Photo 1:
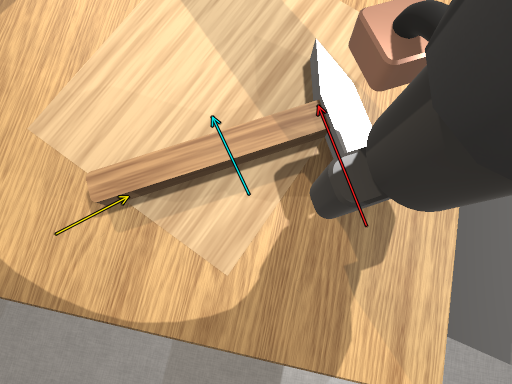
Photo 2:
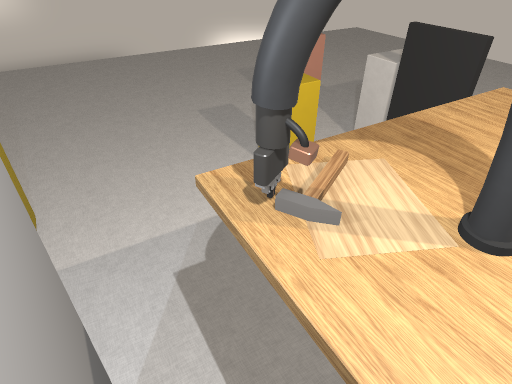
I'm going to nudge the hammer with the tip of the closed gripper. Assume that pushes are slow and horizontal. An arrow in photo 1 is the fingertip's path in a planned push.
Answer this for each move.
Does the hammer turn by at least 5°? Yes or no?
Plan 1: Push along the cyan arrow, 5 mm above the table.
Yes
